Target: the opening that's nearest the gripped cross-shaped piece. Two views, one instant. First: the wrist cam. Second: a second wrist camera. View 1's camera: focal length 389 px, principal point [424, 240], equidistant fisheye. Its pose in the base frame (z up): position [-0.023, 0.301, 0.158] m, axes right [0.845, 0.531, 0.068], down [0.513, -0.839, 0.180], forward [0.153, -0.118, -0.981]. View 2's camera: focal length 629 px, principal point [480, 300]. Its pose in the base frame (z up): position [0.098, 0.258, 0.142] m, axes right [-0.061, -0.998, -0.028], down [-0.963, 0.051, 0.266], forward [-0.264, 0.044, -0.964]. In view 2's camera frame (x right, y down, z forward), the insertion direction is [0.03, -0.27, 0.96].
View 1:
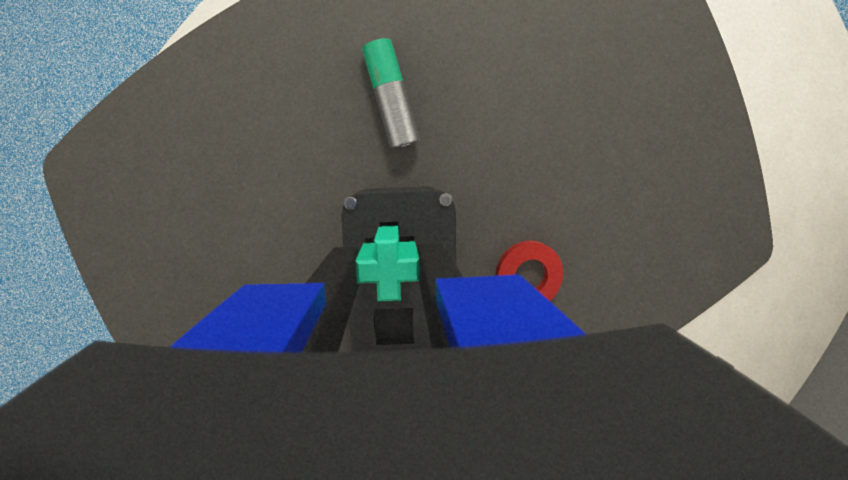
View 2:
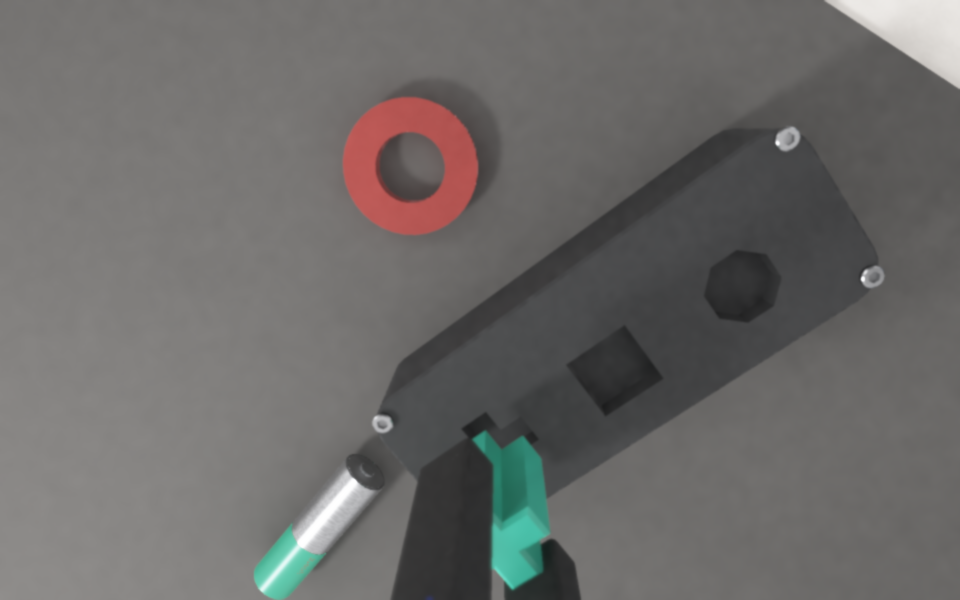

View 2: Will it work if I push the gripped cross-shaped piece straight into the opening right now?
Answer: Yes. It's lined up and straight, so slide it straight in.
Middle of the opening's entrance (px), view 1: [389, 246]
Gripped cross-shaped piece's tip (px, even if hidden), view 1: [389, 251]
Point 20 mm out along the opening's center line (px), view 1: [389, 254]
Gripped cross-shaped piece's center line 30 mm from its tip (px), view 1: [388, 265]
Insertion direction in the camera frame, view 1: [-0.07, -0.18, 0.98]
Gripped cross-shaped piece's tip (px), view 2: [498, 467]
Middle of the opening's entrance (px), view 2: [497, 449]
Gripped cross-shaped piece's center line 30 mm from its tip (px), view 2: [498, 525]
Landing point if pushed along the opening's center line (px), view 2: [498, 449]
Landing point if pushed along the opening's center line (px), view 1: [389, 247]
